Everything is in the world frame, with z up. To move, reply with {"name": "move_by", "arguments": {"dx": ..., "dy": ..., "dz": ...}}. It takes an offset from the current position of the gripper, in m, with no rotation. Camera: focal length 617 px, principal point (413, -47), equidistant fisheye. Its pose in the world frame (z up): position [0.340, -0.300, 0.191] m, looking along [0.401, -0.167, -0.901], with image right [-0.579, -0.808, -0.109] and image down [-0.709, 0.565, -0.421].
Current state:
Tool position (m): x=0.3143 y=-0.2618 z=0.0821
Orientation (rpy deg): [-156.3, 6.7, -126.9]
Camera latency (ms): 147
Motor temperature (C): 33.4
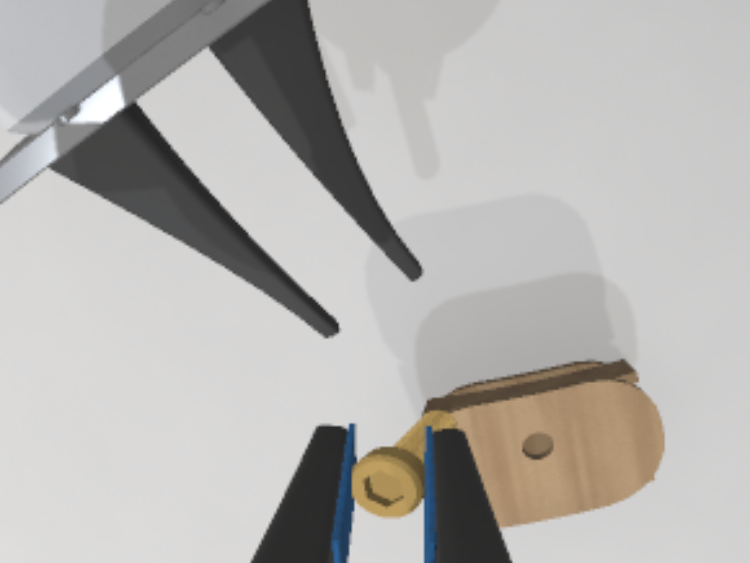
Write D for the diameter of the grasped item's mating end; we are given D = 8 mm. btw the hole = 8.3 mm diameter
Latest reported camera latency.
147 ms
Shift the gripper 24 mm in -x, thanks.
{"name": "move_by", "arguments": {"dx": -0.0240, "dy": 0.0000, "dz": 0.0000}}
